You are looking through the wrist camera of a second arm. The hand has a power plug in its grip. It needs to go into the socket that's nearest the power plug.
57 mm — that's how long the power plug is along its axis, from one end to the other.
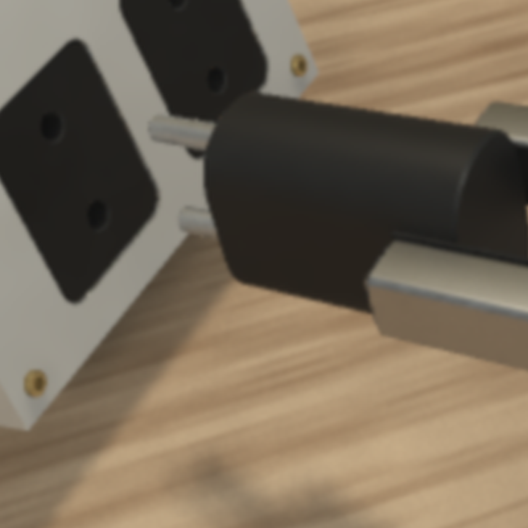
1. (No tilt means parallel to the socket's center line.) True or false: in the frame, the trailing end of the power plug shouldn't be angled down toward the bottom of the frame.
True
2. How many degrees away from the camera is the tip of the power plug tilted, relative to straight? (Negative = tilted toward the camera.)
-6°
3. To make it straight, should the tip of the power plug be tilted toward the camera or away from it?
The tip should be tilted 6° away from the camera.
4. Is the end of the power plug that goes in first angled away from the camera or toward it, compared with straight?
toward
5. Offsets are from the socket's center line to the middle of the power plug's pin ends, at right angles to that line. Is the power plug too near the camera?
No
